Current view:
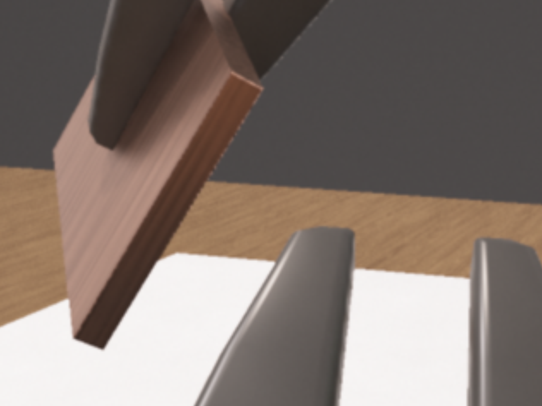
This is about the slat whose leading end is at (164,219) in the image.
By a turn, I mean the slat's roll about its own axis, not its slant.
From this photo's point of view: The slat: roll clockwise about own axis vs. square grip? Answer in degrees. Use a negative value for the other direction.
1.5

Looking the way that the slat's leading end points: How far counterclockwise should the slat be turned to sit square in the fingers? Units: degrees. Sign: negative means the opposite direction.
-1.5

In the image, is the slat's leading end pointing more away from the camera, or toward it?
Toward

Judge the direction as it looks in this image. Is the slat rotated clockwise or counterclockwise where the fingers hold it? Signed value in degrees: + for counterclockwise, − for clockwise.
-1.5
